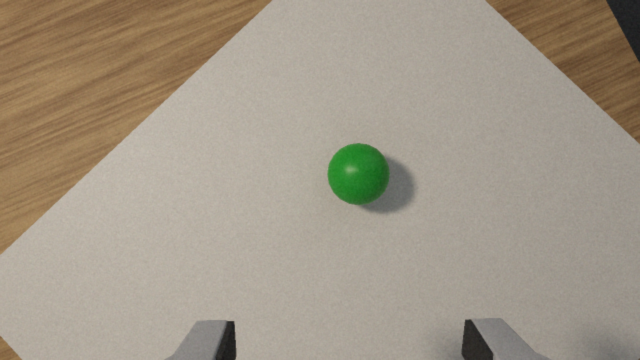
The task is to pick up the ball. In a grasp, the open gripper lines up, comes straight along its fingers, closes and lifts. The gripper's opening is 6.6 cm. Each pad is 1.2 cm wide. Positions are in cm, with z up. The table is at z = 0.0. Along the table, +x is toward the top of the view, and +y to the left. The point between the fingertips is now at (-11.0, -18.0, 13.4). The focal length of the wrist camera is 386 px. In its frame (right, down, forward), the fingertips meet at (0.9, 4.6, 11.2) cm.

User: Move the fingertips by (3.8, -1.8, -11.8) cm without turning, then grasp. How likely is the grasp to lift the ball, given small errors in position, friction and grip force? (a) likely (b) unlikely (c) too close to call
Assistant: b

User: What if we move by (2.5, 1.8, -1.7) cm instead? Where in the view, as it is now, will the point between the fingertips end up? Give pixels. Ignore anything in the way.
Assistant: (291, 246)

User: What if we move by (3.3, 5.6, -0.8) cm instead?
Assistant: (169, 223)

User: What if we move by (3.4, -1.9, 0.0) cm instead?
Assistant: (411, 219)

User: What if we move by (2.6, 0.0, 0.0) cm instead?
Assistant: (349, 246)

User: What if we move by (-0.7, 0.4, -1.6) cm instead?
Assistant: (334, 342)

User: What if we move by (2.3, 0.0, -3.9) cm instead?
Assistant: (340, 247)
